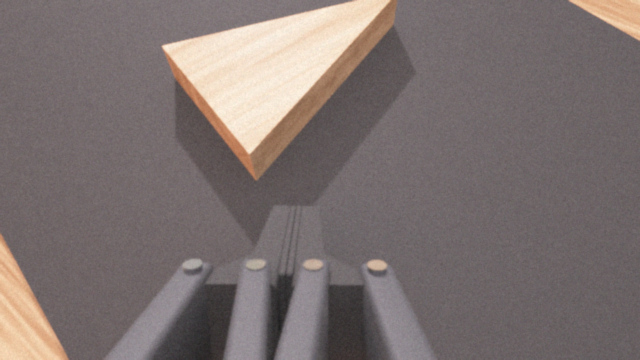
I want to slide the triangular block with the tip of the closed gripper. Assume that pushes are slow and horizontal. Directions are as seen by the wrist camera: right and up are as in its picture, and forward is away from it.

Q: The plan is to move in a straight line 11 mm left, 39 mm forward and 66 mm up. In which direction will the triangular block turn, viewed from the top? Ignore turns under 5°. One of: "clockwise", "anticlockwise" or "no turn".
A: clockwise

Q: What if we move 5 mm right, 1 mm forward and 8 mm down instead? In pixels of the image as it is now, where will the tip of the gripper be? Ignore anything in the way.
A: (313, 260)
